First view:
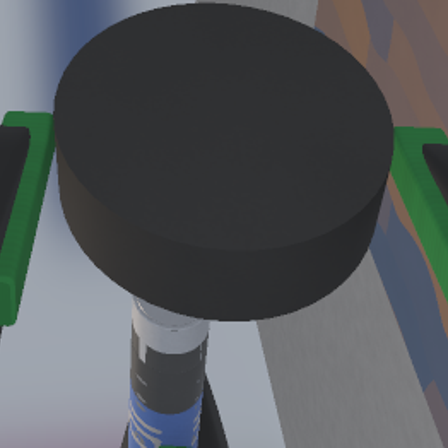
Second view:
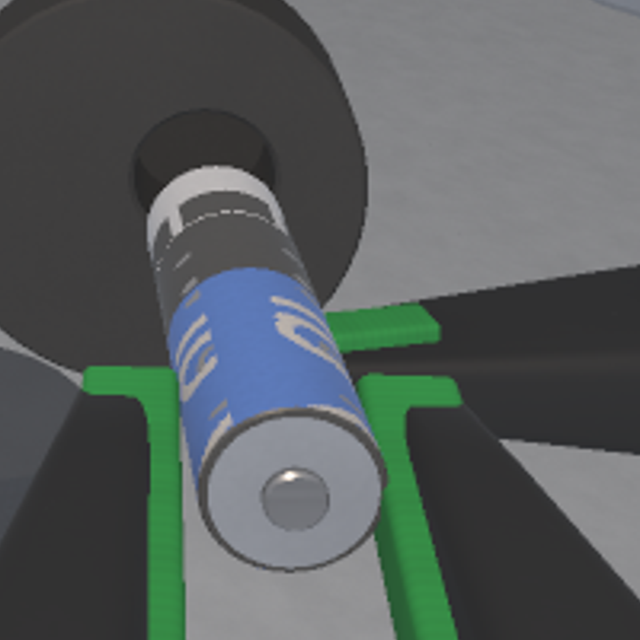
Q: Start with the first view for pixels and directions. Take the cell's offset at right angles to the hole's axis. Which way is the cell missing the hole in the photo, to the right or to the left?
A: It's missing it to the left.

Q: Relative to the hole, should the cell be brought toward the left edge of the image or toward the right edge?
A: It should be brought toward the right edge.

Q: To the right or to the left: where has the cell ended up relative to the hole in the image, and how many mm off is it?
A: To the left, 4.3 mm

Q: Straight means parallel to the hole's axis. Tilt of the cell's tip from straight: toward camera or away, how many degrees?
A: Away, 4.0°
